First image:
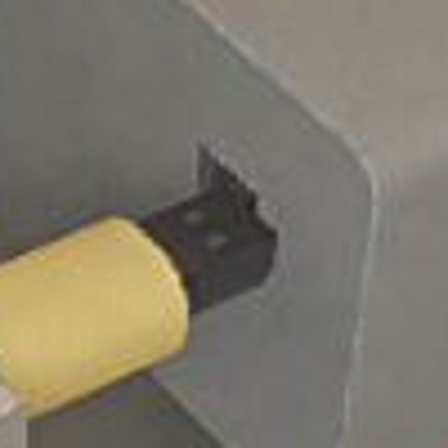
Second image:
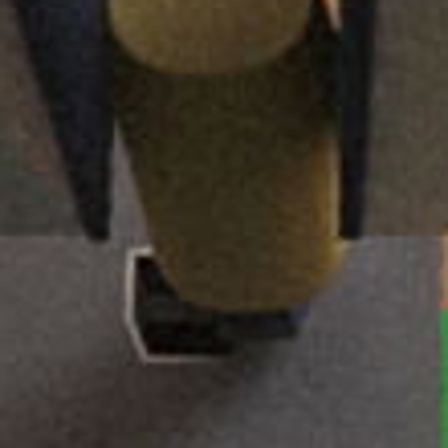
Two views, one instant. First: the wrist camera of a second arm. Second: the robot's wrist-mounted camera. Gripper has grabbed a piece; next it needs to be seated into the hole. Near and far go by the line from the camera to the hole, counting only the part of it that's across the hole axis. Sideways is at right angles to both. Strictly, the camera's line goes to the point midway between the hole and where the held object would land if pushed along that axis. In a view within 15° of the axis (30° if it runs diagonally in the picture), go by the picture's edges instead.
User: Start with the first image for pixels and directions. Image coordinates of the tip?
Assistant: (249, 237)
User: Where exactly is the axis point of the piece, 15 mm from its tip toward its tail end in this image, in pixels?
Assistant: (120, 294)
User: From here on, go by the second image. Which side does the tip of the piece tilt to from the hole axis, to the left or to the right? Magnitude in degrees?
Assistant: 1 degree right
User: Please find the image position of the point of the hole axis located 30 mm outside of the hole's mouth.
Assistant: (155, 160)
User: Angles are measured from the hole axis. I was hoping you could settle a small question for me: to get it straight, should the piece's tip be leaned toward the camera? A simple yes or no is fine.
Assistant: No
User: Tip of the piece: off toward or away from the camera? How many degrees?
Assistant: Toward, 2°
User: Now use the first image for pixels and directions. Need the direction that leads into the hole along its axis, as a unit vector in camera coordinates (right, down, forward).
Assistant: [0.84, -0.30, 0.46]
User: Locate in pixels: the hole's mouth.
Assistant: (225, 200)
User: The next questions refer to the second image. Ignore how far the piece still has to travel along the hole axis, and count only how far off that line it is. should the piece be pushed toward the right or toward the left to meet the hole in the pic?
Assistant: toward the left
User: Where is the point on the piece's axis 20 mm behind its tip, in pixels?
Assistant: (242, 192)
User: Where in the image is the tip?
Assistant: (259, 294)
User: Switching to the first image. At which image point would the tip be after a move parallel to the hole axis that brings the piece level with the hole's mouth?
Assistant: (262, 230)
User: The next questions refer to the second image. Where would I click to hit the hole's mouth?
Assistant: (189, 305)
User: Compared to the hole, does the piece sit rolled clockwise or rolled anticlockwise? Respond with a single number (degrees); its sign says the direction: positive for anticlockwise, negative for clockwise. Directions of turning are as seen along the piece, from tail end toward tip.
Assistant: +1
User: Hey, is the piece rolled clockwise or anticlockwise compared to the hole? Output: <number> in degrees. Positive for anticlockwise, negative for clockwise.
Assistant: +1
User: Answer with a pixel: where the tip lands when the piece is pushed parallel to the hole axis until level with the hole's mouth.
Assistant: (260, 300)
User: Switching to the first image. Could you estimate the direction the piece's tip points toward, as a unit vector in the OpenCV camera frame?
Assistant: [0.84, -0.26, 0.47]
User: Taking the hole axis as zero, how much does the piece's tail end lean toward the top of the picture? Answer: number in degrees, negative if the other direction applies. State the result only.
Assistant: +2
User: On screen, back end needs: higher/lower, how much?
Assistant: Lower, 2°
